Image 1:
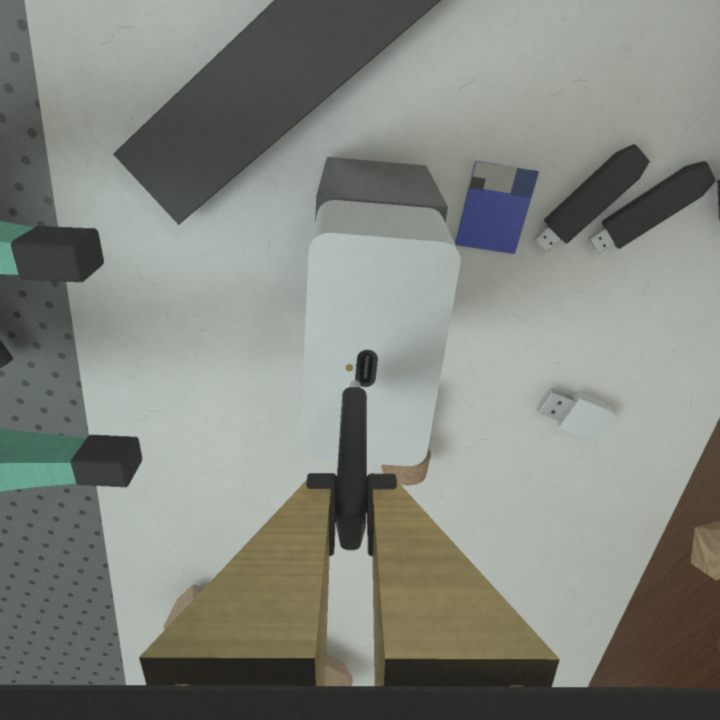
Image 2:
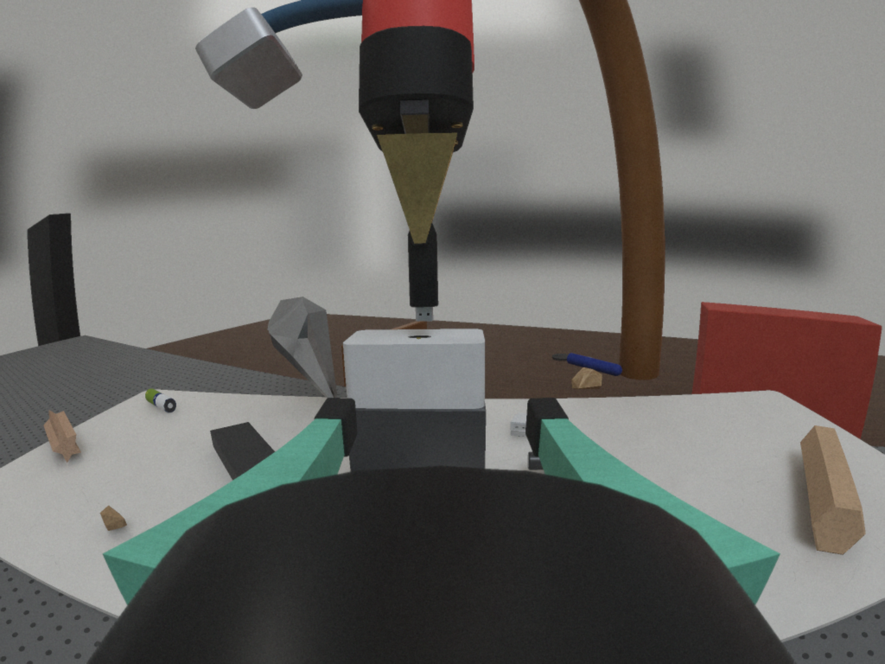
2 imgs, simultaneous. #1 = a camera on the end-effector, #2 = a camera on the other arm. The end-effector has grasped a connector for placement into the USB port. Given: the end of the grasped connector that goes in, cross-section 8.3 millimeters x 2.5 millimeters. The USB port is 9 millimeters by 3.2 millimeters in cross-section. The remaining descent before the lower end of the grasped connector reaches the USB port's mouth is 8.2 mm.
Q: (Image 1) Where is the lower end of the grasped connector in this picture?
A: (354,394)
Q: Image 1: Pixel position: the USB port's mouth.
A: (366,368)
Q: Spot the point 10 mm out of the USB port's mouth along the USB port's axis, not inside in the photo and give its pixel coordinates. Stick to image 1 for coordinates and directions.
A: (366,389)
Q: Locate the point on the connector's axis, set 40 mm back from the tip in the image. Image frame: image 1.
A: (351,506)
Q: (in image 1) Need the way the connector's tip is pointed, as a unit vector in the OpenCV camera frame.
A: [0.01, -0.49, 0.87]
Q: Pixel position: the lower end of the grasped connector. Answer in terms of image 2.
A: (424,320)
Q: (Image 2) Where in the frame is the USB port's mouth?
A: (419,336)
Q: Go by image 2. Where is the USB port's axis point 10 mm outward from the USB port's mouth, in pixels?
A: (419,316)
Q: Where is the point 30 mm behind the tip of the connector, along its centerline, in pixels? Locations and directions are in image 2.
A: (422,257)
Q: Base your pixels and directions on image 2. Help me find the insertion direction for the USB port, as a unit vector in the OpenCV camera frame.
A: [0.02, 0.98, 0.21]
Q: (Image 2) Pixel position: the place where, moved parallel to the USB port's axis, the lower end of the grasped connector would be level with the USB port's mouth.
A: (425,337)
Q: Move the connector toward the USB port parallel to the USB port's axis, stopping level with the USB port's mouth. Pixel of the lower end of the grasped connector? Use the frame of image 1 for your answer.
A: (354,377)
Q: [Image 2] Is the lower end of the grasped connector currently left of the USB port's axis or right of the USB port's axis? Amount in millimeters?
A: Right, 2.5 mm
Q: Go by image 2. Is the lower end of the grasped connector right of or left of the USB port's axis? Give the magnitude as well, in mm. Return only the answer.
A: Right, 2.5 mm
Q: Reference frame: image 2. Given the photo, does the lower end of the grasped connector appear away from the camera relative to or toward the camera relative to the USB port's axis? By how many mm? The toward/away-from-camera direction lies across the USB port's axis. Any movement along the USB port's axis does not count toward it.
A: Toward, 3.0 mm
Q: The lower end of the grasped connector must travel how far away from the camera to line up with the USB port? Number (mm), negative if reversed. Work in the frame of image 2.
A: +3.0
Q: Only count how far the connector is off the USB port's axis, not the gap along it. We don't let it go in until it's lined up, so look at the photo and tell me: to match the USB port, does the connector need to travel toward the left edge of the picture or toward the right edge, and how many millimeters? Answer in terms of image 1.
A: Toward the right edge, 3.0 mm
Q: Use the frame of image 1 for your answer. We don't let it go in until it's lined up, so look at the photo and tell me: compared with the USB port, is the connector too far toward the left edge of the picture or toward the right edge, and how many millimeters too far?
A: Toward the left edge, 3.0 mm
